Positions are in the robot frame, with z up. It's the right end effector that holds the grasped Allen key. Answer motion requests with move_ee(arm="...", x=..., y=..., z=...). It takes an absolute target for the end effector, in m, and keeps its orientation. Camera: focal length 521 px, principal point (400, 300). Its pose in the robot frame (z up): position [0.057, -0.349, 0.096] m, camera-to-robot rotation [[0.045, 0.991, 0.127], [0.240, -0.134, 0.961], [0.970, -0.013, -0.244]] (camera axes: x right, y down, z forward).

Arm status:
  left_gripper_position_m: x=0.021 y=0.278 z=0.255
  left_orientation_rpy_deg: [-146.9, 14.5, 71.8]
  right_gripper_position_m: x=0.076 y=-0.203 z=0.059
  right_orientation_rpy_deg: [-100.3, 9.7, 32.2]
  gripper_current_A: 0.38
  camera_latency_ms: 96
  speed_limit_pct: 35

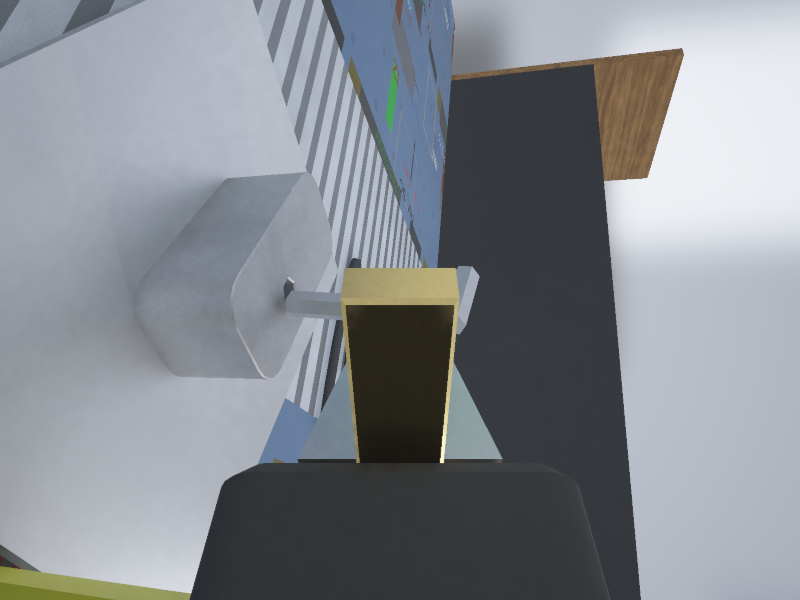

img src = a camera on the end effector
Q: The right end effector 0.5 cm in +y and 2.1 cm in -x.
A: move_ee(arm="right", x=0.055, y=-0.198, z=0.059)
